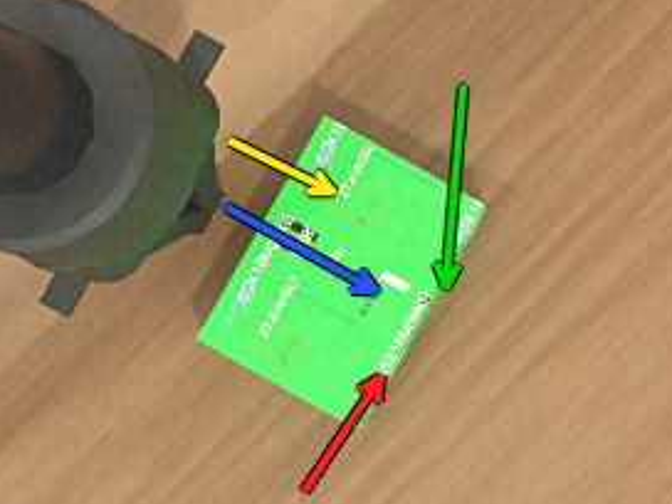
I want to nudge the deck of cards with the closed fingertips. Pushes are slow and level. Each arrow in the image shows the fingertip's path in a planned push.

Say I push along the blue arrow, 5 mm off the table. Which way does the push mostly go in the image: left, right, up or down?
right

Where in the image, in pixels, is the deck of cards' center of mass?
(343, 273)

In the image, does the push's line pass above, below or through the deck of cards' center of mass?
Through it

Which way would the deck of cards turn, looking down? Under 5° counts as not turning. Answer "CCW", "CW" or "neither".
neither
